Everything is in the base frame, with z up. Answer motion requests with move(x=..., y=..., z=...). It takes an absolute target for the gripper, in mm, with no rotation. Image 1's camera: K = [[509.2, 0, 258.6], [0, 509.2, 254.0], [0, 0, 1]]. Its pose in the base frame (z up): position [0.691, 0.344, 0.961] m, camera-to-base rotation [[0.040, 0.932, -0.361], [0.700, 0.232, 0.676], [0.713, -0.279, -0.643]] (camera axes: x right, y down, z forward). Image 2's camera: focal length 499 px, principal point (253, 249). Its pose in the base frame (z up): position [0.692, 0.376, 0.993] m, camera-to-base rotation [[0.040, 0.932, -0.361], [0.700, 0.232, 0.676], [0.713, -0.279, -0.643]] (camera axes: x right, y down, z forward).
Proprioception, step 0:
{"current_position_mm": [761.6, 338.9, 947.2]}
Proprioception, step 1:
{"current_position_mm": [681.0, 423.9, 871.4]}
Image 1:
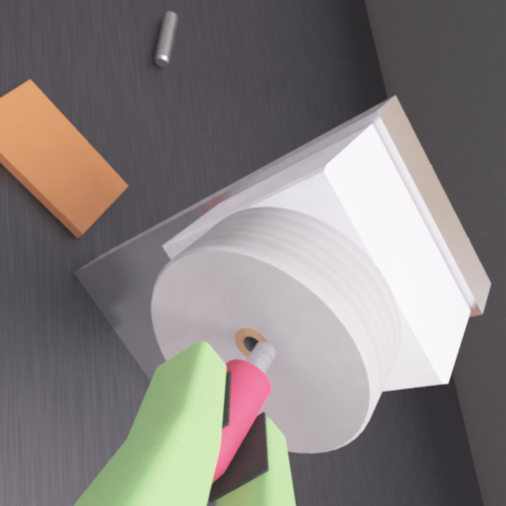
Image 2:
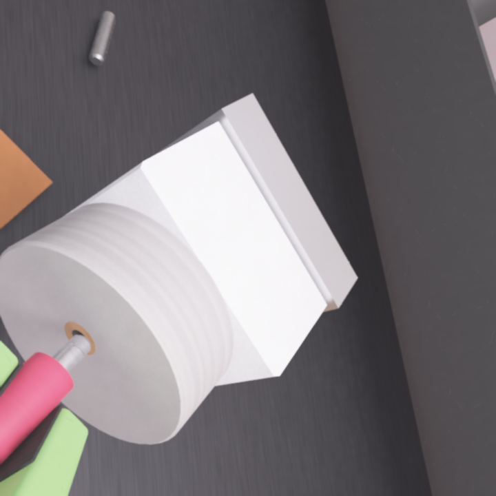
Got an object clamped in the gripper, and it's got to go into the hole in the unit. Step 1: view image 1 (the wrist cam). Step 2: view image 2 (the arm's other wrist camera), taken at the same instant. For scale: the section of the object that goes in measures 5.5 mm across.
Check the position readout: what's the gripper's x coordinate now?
681.0 mm

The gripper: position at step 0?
[761.6, 338.9, 947.2]
